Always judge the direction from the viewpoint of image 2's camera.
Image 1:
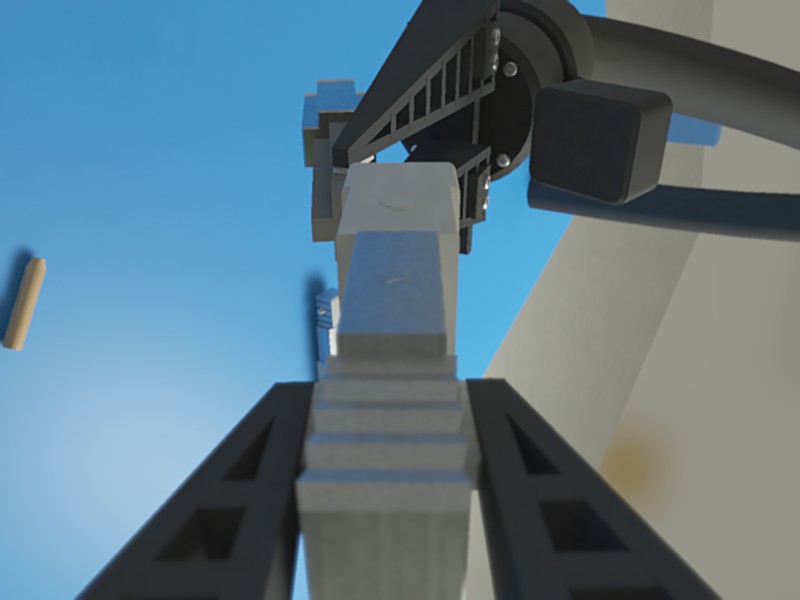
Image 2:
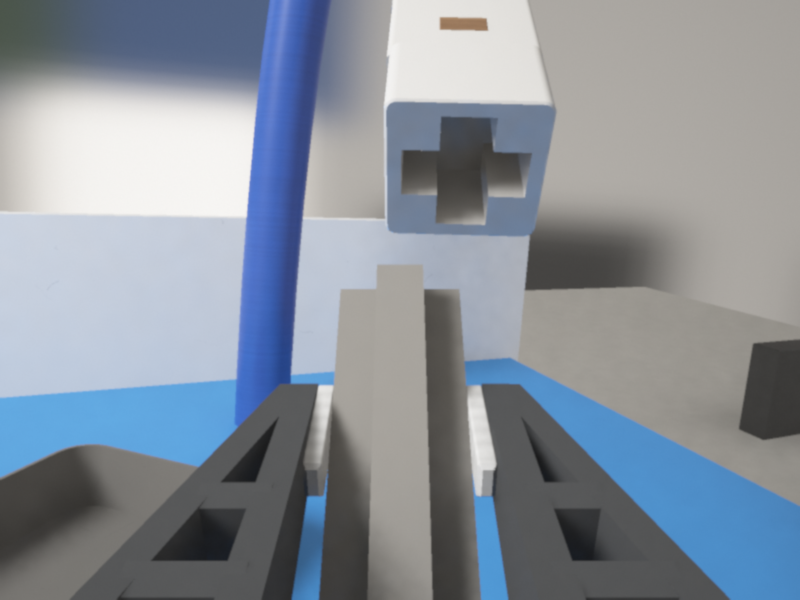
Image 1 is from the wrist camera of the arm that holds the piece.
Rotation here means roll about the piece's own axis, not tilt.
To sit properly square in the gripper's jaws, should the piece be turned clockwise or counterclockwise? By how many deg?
0 degrees
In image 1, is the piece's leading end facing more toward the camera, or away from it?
Away
